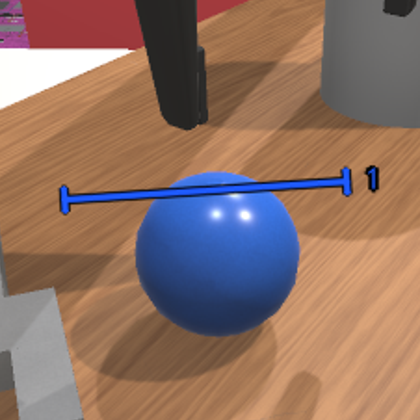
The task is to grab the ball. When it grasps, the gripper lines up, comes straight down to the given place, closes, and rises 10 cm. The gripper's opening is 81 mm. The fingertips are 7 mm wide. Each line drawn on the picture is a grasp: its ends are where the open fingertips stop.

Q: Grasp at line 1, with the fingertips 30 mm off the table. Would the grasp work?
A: No
